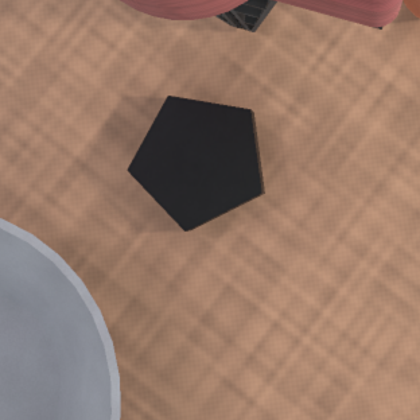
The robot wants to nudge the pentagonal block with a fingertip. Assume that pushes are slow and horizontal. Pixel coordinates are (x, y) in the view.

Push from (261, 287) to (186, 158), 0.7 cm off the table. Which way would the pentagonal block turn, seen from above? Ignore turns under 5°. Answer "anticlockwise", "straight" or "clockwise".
clockwise

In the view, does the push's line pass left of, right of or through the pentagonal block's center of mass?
Left of it

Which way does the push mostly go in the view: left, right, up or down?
up
